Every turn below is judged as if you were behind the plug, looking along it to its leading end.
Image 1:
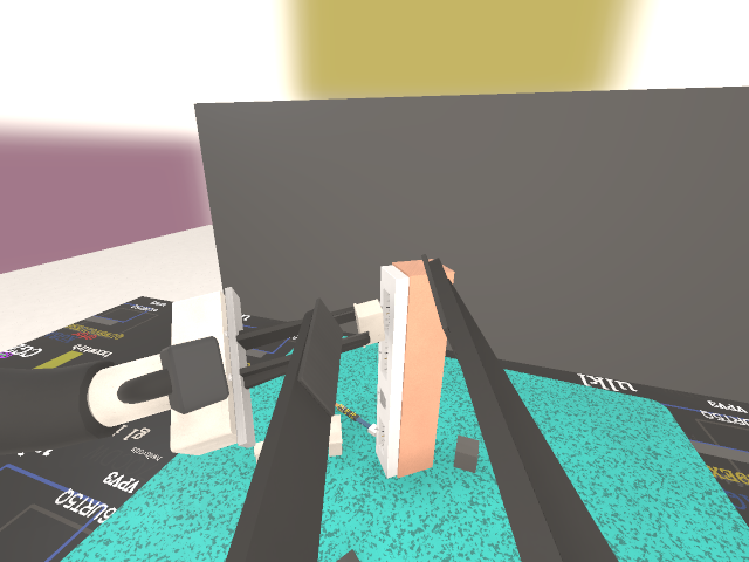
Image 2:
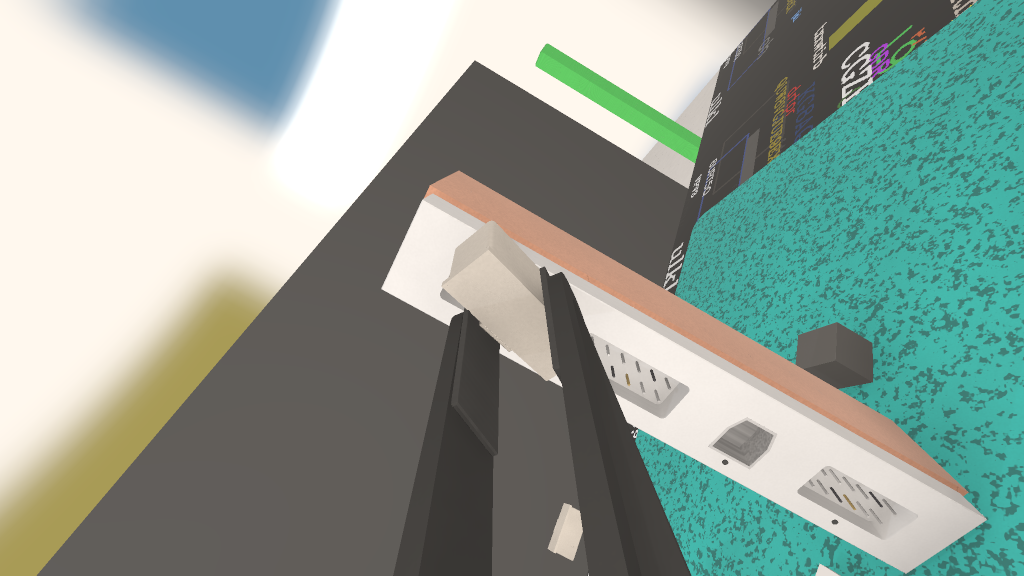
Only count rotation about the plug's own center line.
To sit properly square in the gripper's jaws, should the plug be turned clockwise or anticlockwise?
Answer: Clockwise
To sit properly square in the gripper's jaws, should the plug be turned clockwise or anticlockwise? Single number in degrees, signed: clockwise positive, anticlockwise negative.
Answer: 15
